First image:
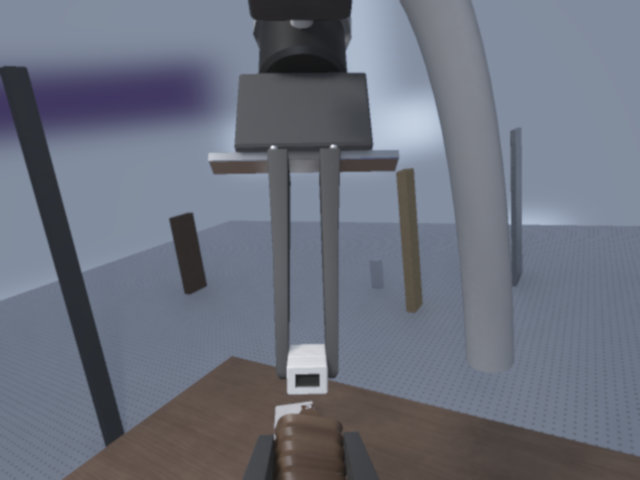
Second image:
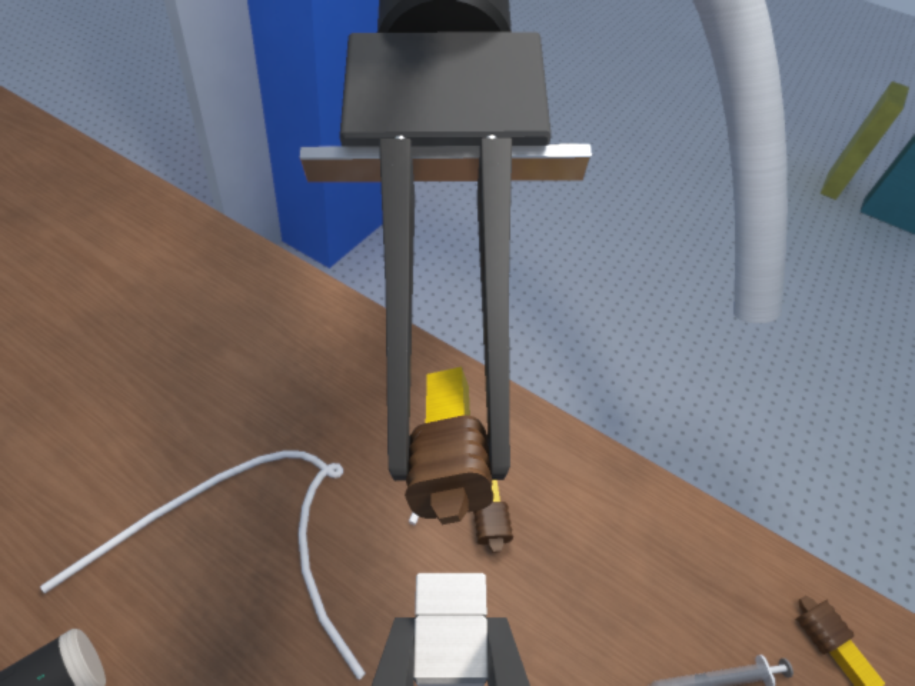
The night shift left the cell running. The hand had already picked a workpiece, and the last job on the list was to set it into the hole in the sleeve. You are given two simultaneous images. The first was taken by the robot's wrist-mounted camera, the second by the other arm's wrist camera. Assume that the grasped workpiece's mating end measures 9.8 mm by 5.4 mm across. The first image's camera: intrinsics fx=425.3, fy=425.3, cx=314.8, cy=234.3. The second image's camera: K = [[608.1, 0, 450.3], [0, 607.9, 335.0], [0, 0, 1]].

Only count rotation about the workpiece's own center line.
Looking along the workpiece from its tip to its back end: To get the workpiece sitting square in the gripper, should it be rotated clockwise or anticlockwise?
clockwise
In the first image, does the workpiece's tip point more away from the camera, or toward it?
away
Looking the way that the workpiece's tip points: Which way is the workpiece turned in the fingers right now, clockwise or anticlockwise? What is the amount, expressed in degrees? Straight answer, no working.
clockwise, 15°
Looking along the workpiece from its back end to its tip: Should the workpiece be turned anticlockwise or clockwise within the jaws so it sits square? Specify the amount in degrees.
anticlockwise, 15°
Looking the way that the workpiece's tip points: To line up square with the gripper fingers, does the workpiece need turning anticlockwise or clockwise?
anticlockwise
